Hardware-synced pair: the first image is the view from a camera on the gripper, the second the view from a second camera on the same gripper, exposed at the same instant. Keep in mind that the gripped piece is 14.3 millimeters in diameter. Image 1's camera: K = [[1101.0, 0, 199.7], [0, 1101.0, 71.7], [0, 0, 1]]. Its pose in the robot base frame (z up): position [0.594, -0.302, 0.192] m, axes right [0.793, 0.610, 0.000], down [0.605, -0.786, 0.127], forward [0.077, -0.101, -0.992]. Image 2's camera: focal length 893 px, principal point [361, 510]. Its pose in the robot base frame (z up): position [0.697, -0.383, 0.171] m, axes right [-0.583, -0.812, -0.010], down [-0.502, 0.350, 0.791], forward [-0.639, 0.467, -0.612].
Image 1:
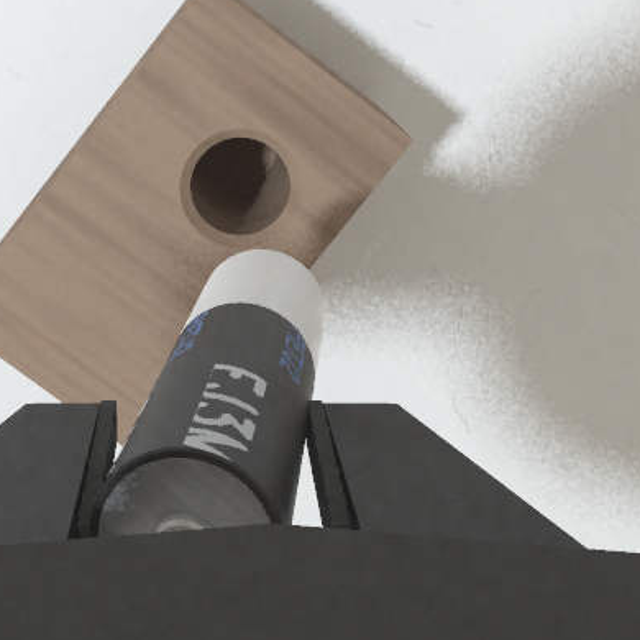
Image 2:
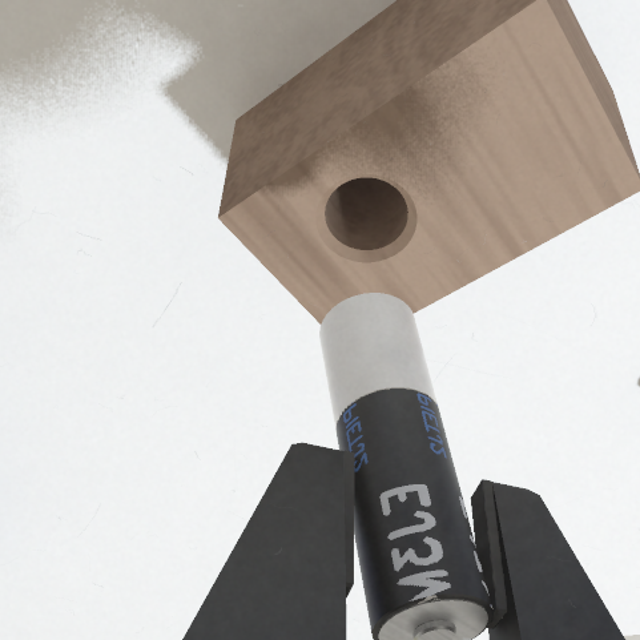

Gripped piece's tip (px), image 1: [263, 308]
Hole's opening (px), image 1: [240, 189]
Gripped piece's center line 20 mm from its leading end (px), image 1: [240, 377]
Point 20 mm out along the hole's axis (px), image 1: [246, 225]
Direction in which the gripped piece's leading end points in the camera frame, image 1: [0.17, -0.13, 0.98]
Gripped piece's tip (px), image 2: [367, 328]
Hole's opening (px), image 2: [366, 220]
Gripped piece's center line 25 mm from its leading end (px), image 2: [396, 460]
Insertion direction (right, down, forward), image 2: [0.01, -0.79, 0.61]
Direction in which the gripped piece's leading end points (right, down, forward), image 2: [-0.15, -0.81, 0.57]
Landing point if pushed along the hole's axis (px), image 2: [368, 191]
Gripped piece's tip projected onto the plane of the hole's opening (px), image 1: [249, 226]

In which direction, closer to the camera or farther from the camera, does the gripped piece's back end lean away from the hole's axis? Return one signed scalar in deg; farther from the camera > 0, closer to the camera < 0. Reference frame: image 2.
3

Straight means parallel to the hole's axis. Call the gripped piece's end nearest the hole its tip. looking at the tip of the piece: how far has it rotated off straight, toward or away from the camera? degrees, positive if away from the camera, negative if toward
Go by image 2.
-3°

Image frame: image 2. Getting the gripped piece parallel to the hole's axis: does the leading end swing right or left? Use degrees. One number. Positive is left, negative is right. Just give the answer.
-9

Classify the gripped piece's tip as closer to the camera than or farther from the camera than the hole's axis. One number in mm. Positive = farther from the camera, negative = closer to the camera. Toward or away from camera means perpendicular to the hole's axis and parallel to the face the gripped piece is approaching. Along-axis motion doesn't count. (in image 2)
-6

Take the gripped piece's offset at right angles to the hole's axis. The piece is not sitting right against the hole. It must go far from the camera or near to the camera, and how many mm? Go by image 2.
Far from the camera, by 6 mm.
